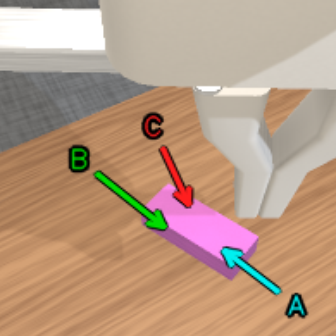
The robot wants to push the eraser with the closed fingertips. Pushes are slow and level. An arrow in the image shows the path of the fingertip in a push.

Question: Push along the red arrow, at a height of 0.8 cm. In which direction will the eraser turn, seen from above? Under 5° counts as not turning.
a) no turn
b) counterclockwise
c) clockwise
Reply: b
